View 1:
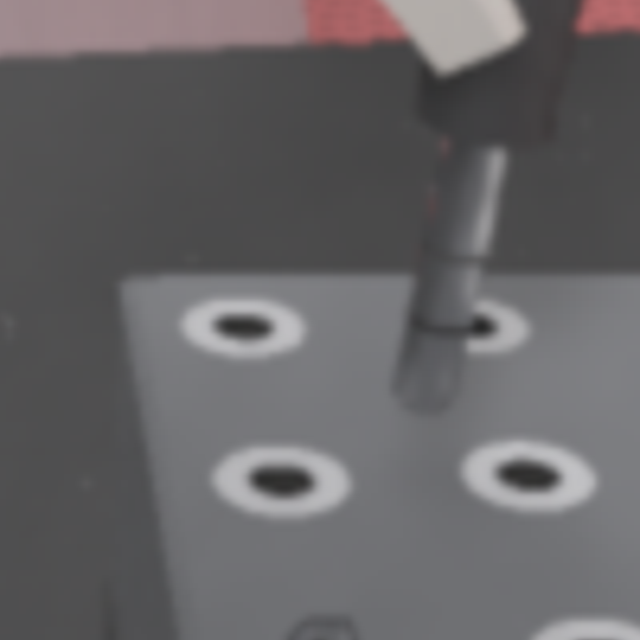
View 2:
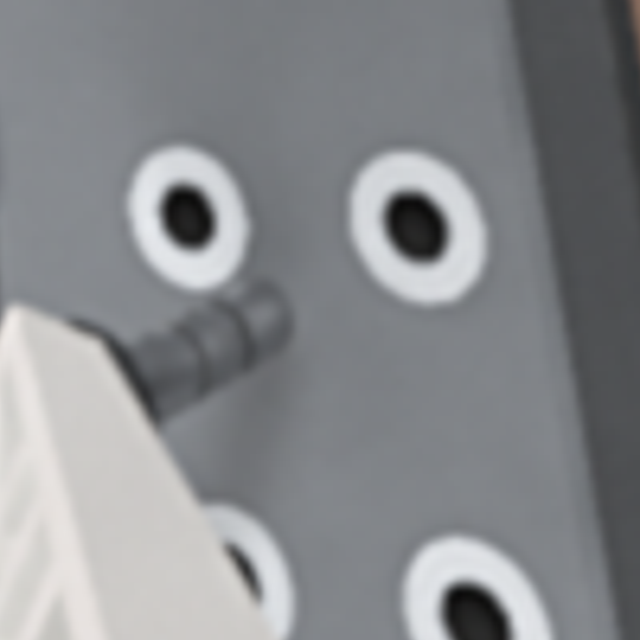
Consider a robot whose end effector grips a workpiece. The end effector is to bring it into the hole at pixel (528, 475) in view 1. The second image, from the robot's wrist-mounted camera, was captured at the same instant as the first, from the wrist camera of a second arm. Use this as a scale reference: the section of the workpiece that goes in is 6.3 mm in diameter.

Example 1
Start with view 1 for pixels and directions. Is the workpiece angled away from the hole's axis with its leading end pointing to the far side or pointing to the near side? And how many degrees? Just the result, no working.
0 degrees

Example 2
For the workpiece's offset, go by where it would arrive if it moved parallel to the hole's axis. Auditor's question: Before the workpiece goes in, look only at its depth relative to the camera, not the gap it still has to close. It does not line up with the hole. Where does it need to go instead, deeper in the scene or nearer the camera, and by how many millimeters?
Nearer the camera, 4.3 mm

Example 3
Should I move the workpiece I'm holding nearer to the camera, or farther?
I should move it nearer.

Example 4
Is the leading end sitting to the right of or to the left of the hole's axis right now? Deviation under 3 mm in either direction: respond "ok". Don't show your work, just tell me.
Left
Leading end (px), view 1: [420, 402]
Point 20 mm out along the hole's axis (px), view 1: [549, 289]
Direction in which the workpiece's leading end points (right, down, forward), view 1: [-0.21, 0.85, 0.48]
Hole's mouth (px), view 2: [187, 217]
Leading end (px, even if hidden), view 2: [269, 312]
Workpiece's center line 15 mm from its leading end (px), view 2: [186, 359]
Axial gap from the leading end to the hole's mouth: 4.5 mm
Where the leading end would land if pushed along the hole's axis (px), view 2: [286, 298]
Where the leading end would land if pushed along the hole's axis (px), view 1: [417, 442]
